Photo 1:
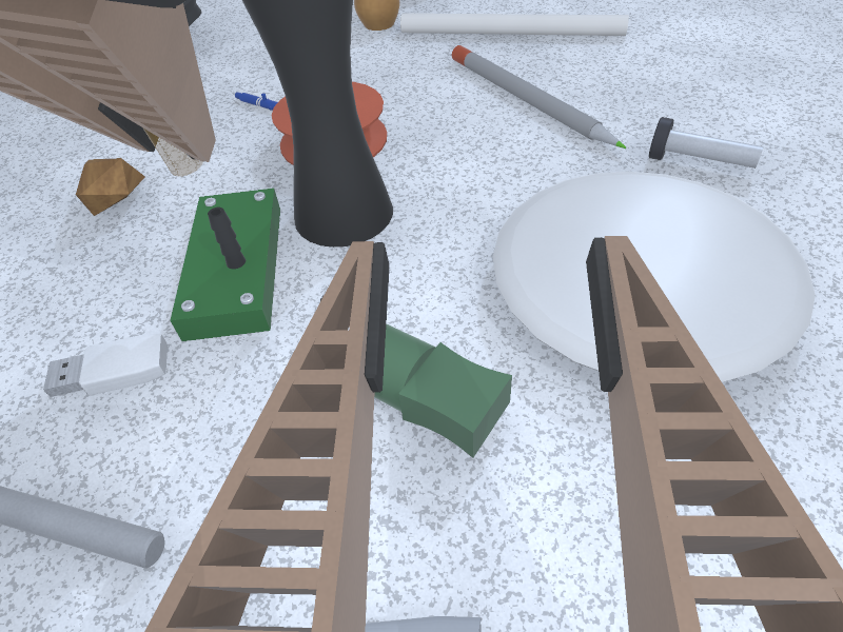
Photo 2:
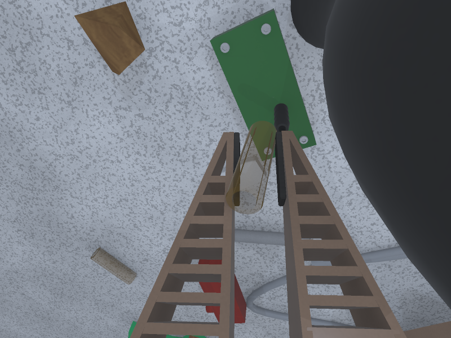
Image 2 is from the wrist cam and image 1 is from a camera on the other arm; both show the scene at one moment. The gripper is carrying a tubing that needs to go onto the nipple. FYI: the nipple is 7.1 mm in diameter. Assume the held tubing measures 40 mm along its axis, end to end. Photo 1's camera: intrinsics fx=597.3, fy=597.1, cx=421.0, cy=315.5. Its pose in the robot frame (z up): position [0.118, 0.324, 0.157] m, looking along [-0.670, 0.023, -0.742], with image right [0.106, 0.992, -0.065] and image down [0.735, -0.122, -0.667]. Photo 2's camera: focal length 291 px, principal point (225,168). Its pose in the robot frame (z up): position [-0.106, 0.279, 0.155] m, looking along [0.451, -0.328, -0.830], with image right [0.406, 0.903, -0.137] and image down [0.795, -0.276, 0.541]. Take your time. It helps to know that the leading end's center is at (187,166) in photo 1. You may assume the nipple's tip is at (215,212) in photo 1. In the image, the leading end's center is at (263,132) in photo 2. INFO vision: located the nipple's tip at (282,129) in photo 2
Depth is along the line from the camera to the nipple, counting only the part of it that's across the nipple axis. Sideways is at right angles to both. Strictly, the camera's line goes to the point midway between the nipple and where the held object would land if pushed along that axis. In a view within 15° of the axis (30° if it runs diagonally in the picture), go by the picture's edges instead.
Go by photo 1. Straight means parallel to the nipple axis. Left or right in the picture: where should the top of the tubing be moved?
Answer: Right
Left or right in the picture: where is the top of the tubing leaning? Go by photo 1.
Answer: Left
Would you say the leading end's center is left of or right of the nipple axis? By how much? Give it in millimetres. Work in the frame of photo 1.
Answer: 3 mm left
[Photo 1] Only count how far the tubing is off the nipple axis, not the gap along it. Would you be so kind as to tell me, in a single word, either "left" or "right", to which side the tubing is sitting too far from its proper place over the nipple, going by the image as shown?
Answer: left
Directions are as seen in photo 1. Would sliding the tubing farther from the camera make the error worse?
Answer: Yes
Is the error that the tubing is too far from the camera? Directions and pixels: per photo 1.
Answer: Yes
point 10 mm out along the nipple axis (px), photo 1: (206,187)
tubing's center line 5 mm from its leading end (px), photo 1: (180,153)
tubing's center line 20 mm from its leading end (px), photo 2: (255,161)
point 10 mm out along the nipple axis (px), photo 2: (282,139)
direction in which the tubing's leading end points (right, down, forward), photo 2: [0.24, -0.60, 0.77]
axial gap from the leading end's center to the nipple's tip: 14 mm
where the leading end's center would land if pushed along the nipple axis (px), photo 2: (264,118)
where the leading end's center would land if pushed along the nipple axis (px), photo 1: (202,200)
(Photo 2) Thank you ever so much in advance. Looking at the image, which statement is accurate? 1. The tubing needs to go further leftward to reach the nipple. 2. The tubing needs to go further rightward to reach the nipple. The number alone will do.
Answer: 2
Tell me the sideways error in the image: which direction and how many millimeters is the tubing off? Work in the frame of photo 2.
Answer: Left, 8 mm
